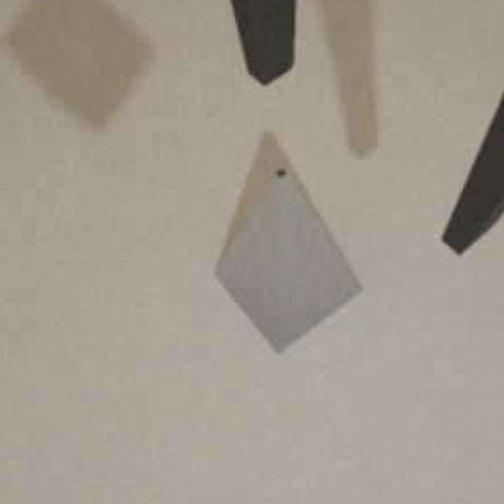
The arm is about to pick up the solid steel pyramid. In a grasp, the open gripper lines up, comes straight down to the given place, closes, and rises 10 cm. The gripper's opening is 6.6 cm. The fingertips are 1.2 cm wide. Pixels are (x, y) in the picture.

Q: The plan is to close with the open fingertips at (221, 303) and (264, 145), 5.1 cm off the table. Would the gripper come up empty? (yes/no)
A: yes
